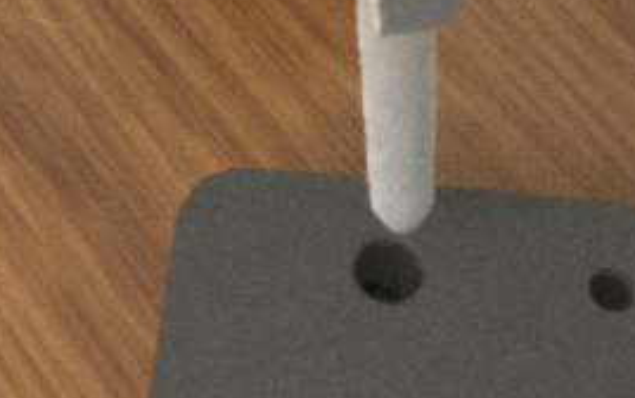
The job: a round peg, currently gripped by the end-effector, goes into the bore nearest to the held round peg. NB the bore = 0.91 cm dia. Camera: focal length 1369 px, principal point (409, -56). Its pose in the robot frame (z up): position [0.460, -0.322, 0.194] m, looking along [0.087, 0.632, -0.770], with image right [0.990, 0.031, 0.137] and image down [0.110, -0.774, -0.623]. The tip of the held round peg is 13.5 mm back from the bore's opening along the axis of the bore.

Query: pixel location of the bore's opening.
(389, 269)
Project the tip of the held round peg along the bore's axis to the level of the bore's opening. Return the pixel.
(388, 263)
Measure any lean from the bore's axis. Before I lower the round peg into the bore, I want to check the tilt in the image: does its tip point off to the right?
Yes
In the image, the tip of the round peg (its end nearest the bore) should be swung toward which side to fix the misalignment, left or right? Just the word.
left
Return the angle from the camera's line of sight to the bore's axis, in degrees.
27 degrees
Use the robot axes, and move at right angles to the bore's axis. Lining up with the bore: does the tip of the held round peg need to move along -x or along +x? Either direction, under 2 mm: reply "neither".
neither
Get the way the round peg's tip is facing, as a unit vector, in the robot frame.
[0.15, 0.00, -0.99]
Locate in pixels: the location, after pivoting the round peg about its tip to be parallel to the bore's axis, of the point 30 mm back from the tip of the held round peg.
(440, 83)
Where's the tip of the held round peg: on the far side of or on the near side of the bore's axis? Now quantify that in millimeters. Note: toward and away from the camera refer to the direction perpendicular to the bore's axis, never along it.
far side, 1 mm
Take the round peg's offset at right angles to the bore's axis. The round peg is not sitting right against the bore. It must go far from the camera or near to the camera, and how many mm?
Near to the camera, by 1 mm.
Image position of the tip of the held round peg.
(402, 215)
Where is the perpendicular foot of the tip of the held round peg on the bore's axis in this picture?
(403, 221)
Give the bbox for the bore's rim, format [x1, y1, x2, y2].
[355, 237, 423, 302]
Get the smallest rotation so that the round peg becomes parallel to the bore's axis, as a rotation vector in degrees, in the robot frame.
[0, 9, 0]
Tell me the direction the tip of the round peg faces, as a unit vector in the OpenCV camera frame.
[0.01, 0.63, 0.78]
